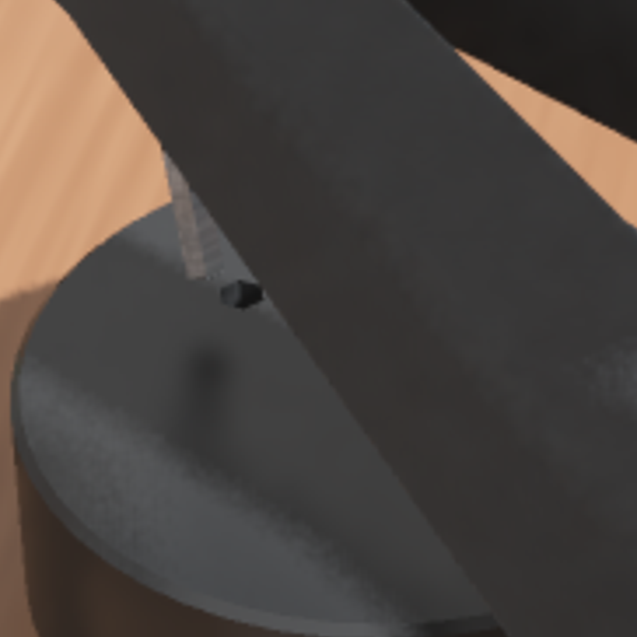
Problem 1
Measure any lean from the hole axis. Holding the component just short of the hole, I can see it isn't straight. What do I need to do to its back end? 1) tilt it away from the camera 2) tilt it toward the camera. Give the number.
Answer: 2
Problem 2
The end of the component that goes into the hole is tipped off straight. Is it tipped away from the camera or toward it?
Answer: toward
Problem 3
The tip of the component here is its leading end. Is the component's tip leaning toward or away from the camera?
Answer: It's leaning toward the camera.
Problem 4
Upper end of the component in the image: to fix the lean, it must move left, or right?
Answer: right
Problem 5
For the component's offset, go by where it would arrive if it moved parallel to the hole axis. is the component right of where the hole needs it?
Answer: no
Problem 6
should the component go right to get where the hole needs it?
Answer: yes
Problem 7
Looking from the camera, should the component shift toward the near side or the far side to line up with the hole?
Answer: Far side
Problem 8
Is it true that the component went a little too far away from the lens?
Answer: No
